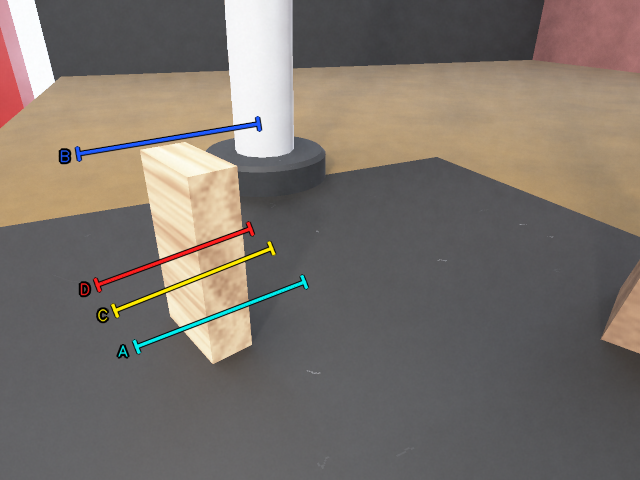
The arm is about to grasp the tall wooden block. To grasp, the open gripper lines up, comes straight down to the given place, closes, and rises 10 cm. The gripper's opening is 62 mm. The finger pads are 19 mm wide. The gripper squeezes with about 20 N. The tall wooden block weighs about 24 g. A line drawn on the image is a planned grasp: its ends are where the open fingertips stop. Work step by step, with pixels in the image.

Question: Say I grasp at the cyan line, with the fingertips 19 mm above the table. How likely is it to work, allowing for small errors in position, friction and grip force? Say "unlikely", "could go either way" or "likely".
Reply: Open fingertips: (136, 346) and (304, 282)
Way in: clear.
The fingers overlap it by 50 mm from their tips.
Width at the pads: 16 mm
Once gripped, the pads press on it head-on.
Weight: about 24 g
Center of mass: (198, 252), 15 mm horizontally from the middle of where it's gripped
The pads can hold that.
Answer: likely
